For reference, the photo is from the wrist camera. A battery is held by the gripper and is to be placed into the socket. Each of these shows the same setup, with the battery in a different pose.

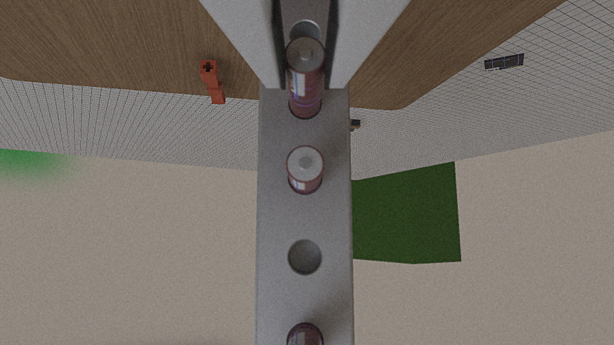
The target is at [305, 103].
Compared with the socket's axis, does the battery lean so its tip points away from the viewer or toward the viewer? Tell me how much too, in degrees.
0°
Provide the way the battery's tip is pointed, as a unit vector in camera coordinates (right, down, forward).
[0.00, 0.17, 0.99]
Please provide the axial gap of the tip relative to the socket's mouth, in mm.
0.2 mm

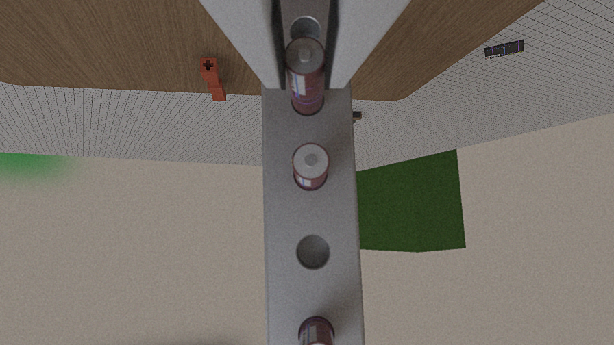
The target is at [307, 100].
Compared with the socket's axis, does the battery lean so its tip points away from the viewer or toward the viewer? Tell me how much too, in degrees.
Away, 2°
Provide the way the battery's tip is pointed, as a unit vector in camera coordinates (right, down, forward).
[0.02, 0.12, 0.99]
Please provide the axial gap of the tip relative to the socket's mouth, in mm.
1.3 mm

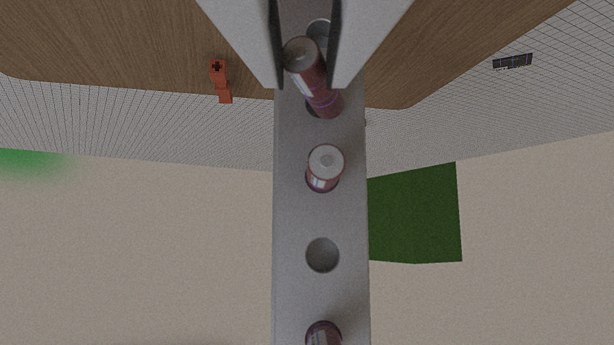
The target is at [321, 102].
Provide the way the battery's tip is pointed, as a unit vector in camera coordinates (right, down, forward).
[0.27, 0.19, 0.94]
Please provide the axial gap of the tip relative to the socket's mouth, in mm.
1.9 mm

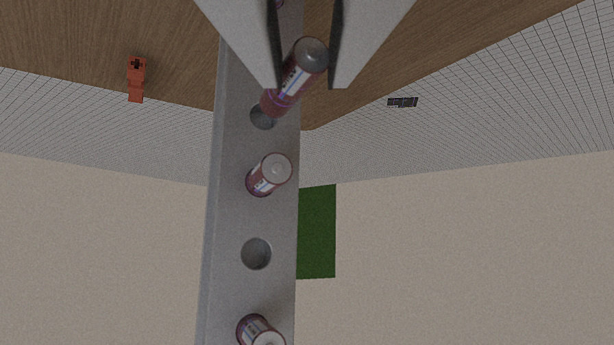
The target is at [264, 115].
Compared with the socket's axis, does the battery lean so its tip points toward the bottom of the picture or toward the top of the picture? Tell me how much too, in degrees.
Up, 1°
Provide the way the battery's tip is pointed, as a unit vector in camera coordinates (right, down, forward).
[-0.34, 0.18, 0.92]
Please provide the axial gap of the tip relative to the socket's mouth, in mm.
23.8 mm

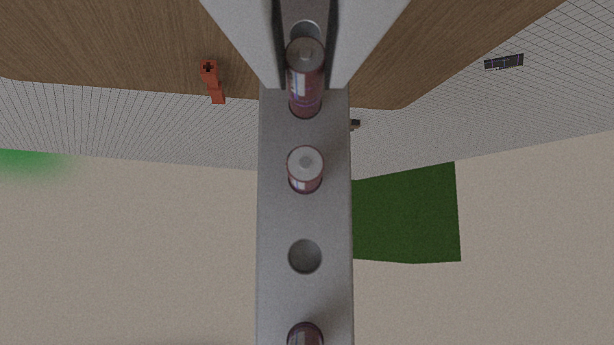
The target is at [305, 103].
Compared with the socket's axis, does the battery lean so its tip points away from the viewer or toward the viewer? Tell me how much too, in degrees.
0°
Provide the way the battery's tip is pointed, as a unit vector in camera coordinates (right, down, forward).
[0.00, 0.17, 0.99]
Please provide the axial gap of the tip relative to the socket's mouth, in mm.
0.6 mm

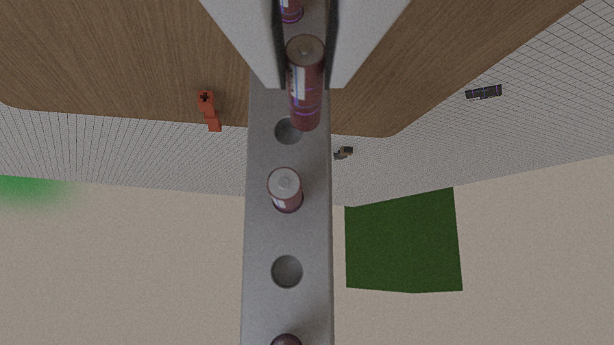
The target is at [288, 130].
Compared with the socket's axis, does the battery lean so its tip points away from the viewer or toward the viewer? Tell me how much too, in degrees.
Toward, 7°
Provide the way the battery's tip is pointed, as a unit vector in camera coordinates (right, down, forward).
[0.00, 0.35, 0.94]
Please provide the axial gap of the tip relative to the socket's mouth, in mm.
19.7 mm

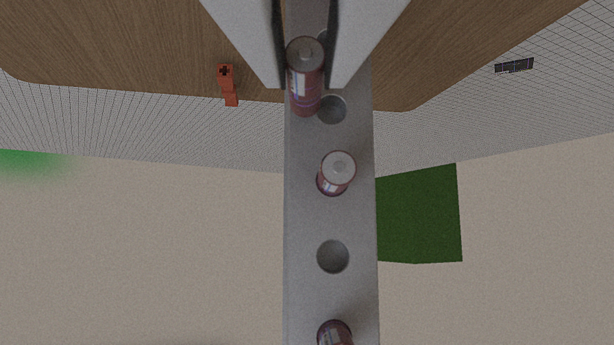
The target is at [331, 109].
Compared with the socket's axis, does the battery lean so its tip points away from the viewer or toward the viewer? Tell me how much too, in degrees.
0°
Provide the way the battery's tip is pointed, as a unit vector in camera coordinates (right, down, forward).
[0.00, 0.17, 0.99]
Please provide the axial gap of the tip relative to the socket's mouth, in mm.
7.4 mm

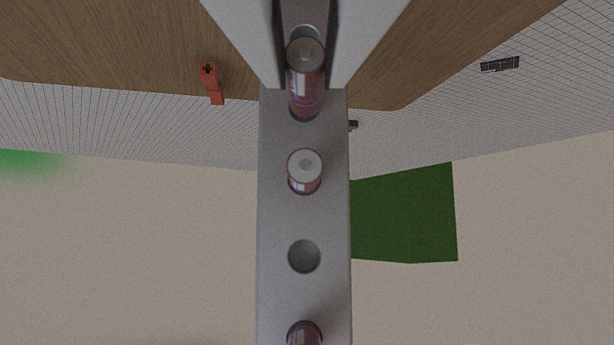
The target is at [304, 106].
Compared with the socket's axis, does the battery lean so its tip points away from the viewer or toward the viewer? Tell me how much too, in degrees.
0°
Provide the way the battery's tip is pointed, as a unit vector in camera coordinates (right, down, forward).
[0.00, 0.17, 0.99]
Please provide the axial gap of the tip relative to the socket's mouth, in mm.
4.3 mm
